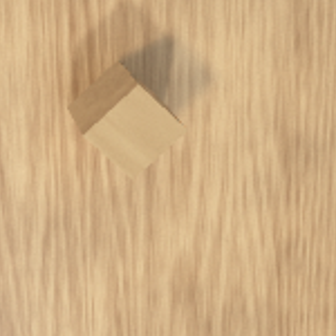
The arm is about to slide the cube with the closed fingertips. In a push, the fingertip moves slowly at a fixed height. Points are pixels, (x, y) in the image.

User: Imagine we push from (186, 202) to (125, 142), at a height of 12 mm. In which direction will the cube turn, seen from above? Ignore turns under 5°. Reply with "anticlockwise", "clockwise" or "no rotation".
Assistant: clockwise
